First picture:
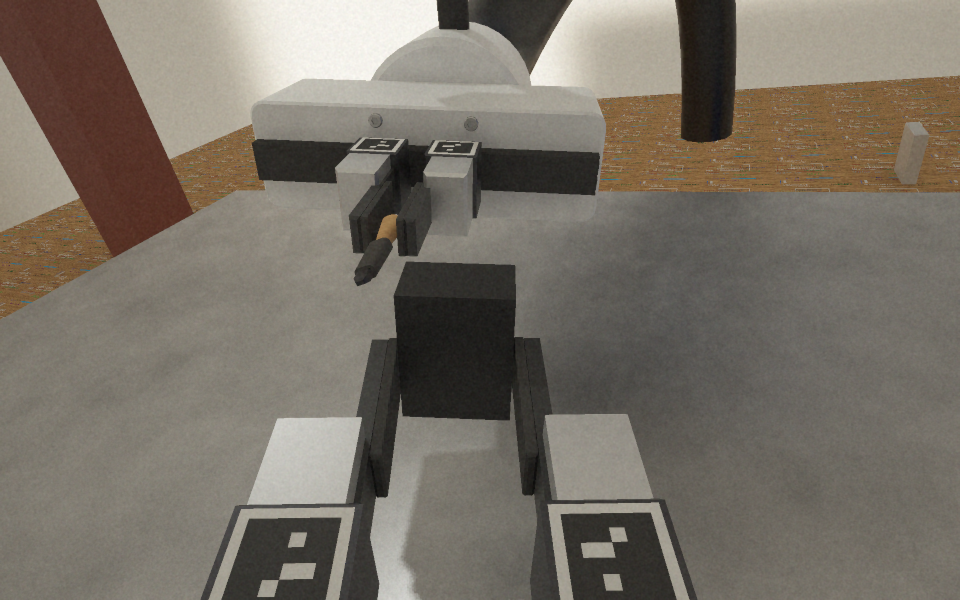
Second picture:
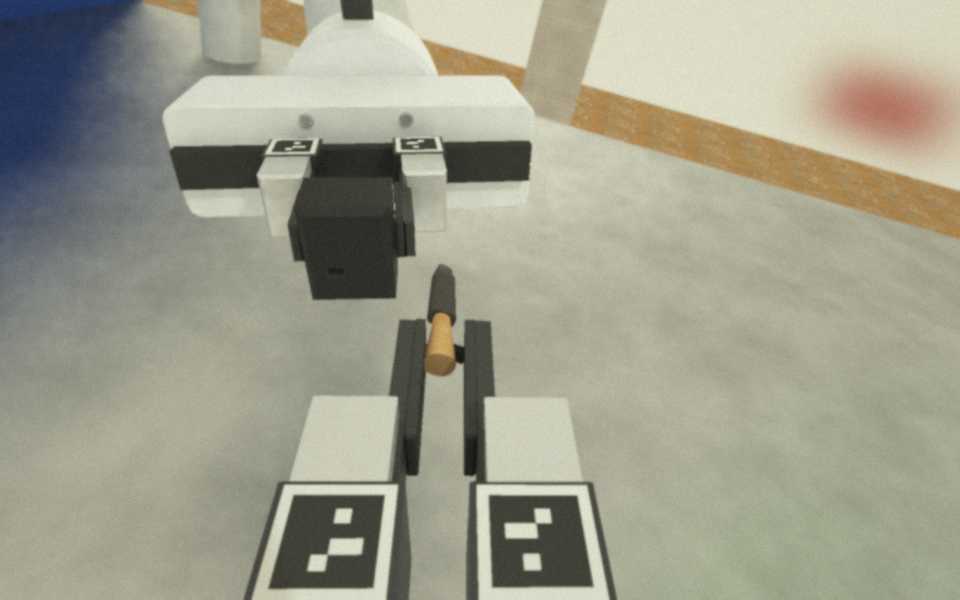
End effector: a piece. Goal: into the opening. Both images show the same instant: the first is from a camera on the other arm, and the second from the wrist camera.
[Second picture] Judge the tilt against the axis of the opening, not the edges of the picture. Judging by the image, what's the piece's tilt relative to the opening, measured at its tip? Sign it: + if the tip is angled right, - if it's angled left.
3°
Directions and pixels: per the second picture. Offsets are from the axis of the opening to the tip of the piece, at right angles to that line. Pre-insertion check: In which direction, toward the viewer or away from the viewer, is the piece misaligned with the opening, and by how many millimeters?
Toward the viewer, 11 mm
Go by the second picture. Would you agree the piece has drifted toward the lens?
Yes
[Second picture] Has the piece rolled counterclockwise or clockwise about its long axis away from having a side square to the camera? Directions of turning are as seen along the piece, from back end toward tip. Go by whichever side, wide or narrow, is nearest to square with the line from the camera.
clockwise
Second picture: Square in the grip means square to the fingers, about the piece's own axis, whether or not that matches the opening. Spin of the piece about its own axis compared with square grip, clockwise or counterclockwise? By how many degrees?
clockwise, 23°
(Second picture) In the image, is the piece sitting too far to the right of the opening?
Yes
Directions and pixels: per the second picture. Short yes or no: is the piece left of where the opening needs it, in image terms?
No
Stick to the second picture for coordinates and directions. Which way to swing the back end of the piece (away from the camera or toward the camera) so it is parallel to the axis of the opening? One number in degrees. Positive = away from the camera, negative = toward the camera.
+1
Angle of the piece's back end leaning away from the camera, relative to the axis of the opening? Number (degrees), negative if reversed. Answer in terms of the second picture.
-1
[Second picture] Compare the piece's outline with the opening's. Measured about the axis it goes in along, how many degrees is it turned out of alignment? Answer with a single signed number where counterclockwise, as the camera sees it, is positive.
-23 degrees
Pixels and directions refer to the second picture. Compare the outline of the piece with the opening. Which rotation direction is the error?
Clockwise
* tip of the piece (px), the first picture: (360, 283)
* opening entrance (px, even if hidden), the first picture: (477, 334)
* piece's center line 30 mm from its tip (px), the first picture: (390, 229)
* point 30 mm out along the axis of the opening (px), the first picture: (483, 273)
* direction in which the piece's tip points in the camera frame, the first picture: [-0.10, 0.52, -0.85]
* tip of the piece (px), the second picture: (444, 266)
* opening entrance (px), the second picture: (334, 272)
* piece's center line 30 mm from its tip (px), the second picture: (439, 353)
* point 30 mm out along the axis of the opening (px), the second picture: (317, 358)
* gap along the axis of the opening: 8 mm
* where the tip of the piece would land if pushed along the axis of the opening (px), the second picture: (443, 247)
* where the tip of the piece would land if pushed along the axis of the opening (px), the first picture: (351, 300)
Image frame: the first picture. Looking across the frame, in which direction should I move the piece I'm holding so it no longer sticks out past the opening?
To the right.
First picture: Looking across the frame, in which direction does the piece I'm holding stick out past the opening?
To the left.
